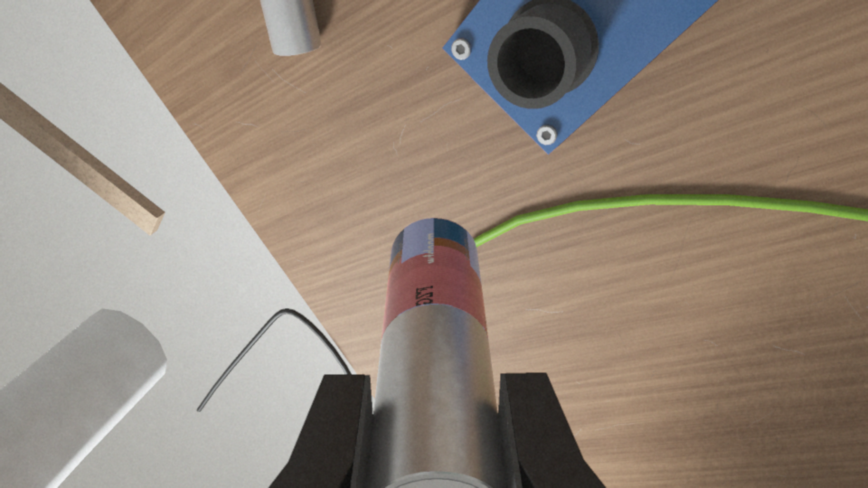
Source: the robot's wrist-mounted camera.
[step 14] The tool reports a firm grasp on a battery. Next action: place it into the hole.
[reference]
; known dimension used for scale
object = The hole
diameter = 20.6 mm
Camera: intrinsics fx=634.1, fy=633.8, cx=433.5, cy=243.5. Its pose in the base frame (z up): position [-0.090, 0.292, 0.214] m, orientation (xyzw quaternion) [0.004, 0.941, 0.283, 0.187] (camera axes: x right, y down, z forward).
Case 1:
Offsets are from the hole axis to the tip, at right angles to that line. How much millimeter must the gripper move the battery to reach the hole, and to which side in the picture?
4.4 mm to the left

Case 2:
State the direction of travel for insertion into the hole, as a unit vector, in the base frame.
[-0.06, 0.06, -1.00]

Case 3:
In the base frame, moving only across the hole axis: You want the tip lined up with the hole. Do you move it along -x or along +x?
+x

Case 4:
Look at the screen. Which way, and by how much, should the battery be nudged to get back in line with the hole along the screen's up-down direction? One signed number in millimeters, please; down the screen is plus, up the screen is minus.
-19.7 mm

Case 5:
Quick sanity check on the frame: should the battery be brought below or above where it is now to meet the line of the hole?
Above

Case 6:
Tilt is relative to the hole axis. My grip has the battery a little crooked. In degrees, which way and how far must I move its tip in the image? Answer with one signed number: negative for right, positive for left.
-24°

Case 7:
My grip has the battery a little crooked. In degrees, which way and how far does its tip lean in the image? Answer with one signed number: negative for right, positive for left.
24°

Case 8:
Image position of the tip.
(434, 255)

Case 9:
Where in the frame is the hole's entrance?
(530, 64)

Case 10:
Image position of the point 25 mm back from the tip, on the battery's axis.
(434, 327)

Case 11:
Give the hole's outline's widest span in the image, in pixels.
71

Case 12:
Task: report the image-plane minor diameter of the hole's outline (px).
67

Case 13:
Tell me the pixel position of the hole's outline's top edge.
(533, 28)

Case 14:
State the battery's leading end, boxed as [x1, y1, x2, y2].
[391, 216, 477, 291]

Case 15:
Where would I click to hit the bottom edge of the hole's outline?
(527, 98)

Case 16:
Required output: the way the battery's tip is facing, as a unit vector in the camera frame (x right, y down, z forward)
[0.00, -0.49, 0.87]

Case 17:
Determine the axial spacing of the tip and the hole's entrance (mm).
78.5

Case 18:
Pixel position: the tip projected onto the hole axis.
(414, 166)

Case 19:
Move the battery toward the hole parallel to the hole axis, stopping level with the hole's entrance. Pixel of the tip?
(539, 130)
